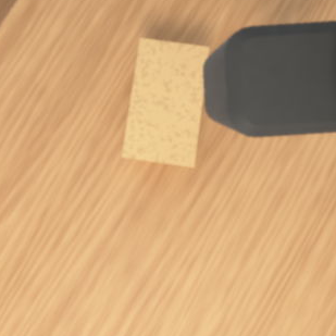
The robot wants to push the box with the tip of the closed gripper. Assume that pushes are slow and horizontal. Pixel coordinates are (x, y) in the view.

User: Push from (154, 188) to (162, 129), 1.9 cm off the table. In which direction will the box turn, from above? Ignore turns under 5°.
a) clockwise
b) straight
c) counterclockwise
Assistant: b
